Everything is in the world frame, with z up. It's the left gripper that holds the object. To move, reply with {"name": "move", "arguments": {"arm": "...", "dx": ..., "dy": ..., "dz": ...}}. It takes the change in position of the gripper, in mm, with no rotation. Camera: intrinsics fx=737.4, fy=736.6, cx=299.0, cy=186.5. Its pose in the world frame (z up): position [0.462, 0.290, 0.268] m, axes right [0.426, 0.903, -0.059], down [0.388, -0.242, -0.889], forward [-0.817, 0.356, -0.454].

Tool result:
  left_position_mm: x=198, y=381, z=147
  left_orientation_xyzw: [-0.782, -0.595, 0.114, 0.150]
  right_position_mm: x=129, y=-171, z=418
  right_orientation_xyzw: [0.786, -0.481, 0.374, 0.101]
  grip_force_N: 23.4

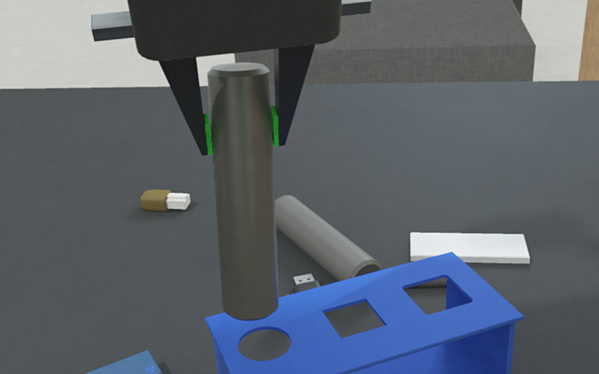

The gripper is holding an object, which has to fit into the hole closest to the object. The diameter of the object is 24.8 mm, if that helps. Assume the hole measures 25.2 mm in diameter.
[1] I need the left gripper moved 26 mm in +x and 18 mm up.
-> {"name": "move", "arguments": {"arm": "left", "dx": 26, "dy": 0, "dz": 18}}
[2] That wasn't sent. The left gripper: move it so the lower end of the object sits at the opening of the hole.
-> {"name": "move", "arguments": {"arm": "left", "dx": -6, "dy": 7, "dz": -26}}
